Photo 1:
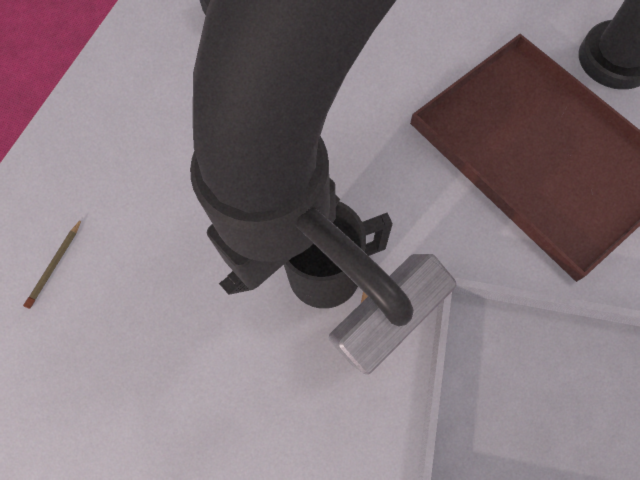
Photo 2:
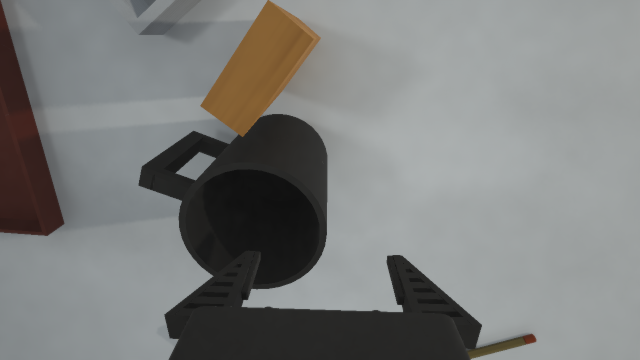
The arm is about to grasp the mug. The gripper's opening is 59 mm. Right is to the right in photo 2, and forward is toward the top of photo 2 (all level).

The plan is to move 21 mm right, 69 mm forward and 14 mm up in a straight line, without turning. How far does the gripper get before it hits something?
All the way
